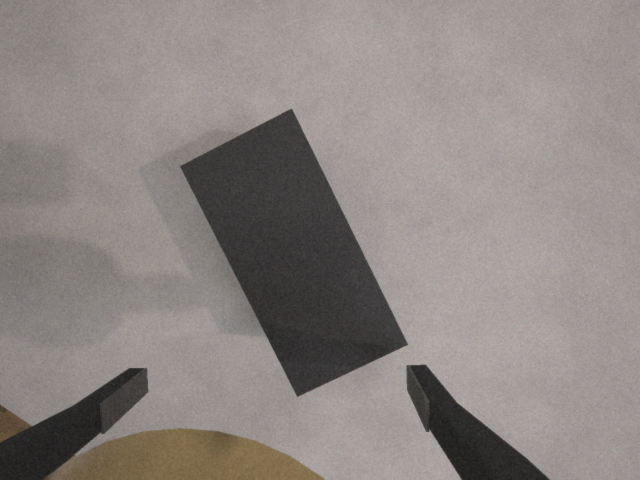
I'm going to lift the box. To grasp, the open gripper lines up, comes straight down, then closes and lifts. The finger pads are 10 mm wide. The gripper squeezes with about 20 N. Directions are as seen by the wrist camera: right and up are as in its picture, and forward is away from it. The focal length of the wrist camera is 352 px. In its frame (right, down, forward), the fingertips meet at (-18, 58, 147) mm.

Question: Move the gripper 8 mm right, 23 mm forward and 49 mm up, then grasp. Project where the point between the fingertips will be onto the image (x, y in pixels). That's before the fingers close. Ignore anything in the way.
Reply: (298, 258)

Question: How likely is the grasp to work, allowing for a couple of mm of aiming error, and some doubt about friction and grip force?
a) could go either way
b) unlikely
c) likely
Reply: c

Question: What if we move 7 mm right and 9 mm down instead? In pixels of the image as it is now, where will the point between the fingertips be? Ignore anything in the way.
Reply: (293, 400)

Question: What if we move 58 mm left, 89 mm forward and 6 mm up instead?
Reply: (205, 317)

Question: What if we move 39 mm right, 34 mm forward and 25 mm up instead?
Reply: (361, 302)

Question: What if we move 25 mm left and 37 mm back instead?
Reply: (180, 425)

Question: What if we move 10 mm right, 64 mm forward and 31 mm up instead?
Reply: (306, 284)

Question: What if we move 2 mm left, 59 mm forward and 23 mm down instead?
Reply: (284, 377)

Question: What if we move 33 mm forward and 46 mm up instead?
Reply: (284, 263)
